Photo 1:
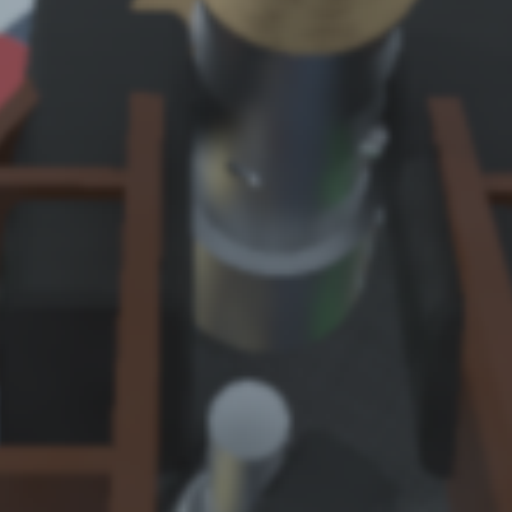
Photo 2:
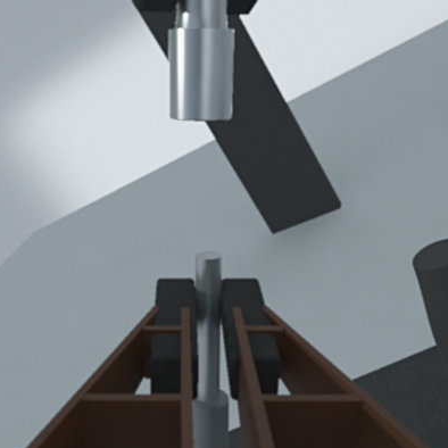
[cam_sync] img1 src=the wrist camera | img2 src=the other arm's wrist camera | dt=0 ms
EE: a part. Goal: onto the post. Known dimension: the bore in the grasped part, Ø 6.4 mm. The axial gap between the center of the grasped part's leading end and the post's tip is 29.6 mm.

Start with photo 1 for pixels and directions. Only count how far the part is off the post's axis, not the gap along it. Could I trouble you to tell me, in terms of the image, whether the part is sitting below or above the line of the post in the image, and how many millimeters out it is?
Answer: Above, 3.6 mm
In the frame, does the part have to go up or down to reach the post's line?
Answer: It has to go down in the frame.
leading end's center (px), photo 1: x=265, y=255
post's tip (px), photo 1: x=248, y=420
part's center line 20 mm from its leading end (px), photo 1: x=279, y=154
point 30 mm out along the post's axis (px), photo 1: x=262, y=306
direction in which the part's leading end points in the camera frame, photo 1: [0.01, 0.40, 0.92]
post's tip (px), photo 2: x=208, y=255
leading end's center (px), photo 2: x=200, y=118
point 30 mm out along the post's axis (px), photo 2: x=209, y=117
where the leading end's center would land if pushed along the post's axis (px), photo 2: x=200, y=251
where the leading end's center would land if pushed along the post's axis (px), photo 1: x=252, y=374
